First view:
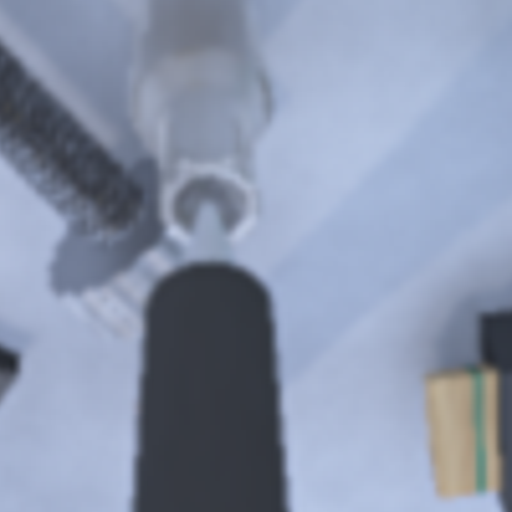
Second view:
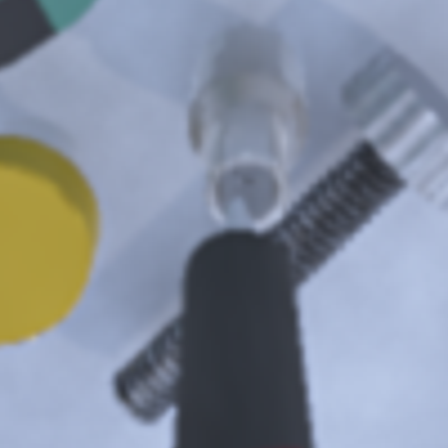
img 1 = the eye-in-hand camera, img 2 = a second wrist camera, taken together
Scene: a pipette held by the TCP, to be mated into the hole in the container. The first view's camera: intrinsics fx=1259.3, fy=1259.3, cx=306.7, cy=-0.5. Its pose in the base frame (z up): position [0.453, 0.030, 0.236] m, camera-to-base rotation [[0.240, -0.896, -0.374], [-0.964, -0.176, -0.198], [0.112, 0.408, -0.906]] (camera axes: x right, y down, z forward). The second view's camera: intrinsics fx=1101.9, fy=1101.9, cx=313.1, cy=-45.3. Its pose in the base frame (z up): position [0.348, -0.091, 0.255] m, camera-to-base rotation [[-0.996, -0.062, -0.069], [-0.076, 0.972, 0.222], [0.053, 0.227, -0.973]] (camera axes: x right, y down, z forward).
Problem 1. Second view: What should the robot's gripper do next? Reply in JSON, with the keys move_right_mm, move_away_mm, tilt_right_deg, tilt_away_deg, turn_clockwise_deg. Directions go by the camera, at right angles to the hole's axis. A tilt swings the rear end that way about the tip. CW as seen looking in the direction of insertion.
{"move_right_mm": 1.8, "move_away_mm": -0.8, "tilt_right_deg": -2, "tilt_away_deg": -2, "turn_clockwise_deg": 0}
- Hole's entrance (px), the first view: [210, 208]
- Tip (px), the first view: [208, 208]
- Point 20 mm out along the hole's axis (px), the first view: [216, 285]
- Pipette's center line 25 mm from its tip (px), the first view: [209, 311]
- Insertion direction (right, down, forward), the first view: [-0.11, -0.41, 0.91]
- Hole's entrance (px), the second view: [247, 193]
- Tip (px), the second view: [237, 203]
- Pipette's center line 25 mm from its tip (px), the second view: [239, 277]
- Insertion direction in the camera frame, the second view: [-0.05, -0.23, 0.97]
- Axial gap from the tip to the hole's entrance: 0.27 cm
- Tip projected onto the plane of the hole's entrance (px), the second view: [237, 197]
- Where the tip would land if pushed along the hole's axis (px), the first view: [207, 198]
